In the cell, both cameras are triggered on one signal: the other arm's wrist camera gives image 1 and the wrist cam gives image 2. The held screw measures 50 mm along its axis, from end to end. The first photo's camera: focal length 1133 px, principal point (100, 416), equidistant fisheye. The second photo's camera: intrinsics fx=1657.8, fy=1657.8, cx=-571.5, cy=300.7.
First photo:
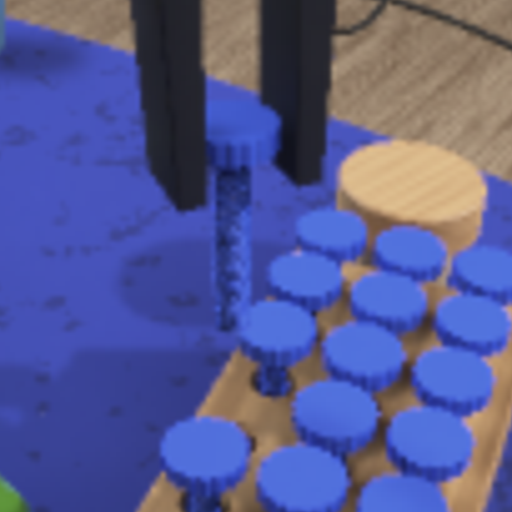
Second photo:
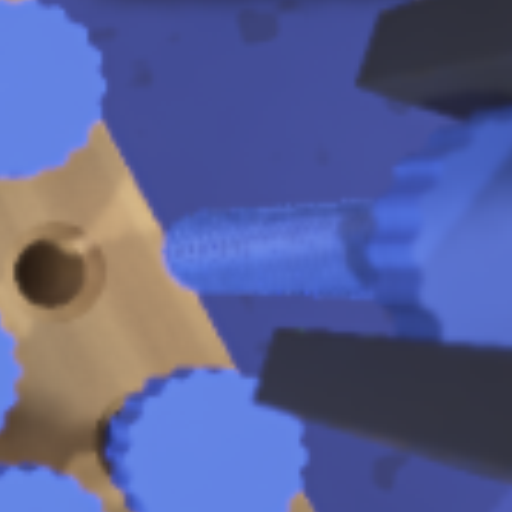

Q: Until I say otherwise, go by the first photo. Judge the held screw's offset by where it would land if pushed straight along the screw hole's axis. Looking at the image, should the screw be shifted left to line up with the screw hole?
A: No
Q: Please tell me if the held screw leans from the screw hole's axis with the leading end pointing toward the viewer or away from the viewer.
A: Toward
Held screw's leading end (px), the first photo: (232, 324)
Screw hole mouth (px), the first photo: (240, 439)
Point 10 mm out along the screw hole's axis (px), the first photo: (242, 409)
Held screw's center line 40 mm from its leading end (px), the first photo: (232, 164)
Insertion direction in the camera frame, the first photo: [0.06, 0.72, 0.69]
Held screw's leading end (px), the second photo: (201, 251)
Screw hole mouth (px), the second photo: (54, 272)
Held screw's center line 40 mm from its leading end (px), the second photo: (463, 249)
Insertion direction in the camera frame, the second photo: [0.03, -0.02, 1.00]
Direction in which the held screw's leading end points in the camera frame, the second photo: [-0.01, -0.03, 1.00]
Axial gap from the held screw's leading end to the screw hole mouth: 35.8 mm
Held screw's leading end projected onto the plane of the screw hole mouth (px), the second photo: (68, 255)
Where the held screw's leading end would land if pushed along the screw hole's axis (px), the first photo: (230, 440)
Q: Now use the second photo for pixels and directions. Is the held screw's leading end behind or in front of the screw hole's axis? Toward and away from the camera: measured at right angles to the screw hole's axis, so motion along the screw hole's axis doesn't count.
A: Behind
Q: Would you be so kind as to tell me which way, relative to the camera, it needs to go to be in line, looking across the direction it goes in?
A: Toward the camera
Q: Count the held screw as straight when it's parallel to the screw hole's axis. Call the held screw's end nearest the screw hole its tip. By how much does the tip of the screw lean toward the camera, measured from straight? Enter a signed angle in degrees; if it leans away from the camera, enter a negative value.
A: 2°
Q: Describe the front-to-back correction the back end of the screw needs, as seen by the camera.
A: Leaning toward the camera
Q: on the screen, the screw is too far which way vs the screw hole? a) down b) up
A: b
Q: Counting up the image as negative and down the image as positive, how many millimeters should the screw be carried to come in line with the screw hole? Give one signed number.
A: +2.0 mm
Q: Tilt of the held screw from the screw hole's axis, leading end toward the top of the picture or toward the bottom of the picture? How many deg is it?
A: Up, 1 degree
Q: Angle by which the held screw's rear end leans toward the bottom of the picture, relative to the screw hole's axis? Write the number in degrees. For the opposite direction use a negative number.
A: 1
